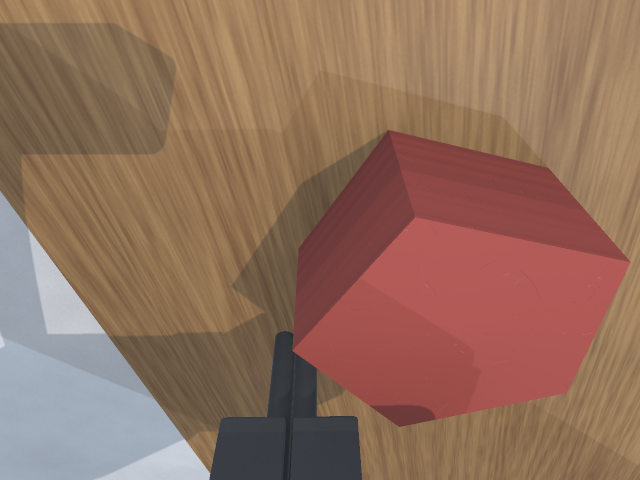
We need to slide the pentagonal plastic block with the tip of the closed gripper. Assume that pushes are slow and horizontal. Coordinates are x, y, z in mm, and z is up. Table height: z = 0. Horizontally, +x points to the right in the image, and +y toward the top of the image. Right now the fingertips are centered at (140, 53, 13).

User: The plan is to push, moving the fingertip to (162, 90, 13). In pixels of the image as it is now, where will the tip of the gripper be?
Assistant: (368, 257)

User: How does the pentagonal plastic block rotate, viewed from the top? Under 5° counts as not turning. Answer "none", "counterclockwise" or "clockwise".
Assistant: clockwise

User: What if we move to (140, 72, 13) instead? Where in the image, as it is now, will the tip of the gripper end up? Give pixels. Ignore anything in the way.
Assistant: (294, 302)
